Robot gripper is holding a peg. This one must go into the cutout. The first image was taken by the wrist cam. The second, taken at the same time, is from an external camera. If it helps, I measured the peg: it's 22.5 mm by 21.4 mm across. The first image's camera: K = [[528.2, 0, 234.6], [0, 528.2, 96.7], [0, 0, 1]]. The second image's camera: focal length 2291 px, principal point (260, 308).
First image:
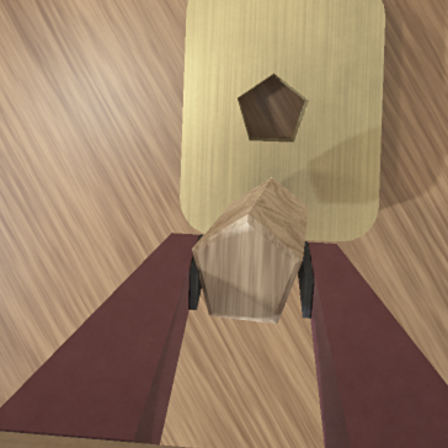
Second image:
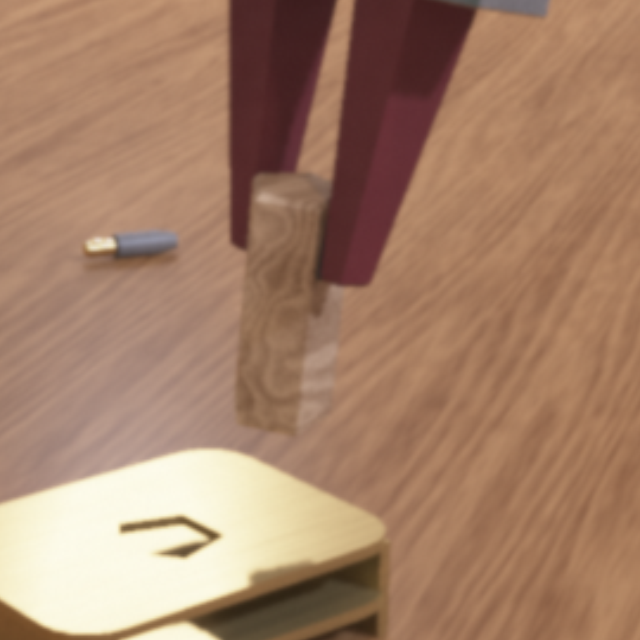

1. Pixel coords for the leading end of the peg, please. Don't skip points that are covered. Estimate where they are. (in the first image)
(270, 215)
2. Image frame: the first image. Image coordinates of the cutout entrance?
(272, 110)
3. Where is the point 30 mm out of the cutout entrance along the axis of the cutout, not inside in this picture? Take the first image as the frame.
(275, 113)
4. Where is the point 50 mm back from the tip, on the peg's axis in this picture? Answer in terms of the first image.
(247, 267)
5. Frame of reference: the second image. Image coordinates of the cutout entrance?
(166, 536)
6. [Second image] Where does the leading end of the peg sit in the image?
(277, 415)
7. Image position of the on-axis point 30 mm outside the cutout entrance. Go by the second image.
(165, 406)
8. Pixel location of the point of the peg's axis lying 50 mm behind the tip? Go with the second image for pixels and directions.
(297, 204)
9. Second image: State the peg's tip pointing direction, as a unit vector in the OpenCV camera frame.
[-0.08, 0.92, 0.39]
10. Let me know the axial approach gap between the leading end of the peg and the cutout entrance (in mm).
20.9 mm
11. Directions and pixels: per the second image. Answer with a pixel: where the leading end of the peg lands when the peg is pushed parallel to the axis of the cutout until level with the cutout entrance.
(276, 502)
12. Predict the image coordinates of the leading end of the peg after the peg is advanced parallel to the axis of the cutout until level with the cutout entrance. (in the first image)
(269, 202)
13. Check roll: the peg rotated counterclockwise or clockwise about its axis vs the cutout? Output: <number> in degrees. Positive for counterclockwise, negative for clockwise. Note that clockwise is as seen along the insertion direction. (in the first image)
-1
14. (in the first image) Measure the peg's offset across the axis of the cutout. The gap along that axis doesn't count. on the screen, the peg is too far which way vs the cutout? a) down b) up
a
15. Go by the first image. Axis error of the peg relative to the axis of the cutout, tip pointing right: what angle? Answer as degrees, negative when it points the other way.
7
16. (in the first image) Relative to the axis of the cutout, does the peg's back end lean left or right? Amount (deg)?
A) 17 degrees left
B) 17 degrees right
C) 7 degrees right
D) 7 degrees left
D
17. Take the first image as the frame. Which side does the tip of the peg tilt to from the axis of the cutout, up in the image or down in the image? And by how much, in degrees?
0 degrees
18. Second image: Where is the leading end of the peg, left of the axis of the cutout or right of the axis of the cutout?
Right
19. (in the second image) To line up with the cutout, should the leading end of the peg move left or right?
Left
